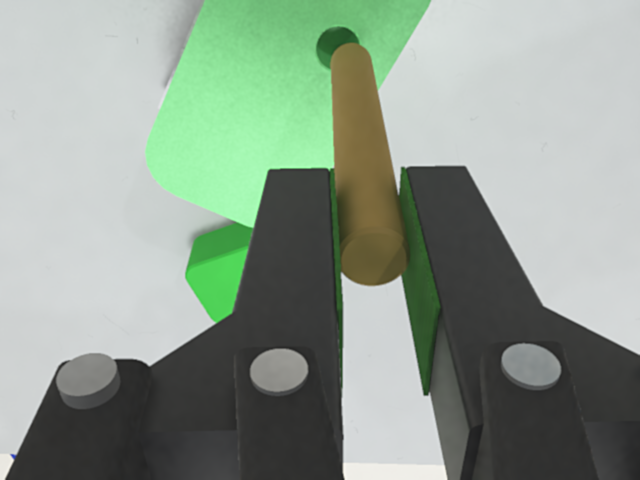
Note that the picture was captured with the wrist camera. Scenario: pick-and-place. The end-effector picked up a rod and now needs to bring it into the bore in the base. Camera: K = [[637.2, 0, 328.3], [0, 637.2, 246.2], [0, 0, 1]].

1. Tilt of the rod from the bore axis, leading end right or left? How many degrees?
Right, 1°
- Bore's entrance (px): (338, 49)
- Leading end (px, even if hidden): (351, 63)
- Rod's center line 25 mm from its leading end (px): (356, 108)
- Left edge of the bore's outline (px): (316, 53)
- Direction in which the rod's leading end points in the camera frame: [-0.01, -0.56, 0.83]
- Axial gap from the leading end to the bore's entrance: 11.4 mm
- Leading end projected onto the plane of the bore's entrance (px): (348, 46)
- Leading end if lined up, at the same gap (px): (340, 65)
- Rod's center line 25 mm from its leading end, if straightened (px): (359, 108)
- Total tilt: 1°
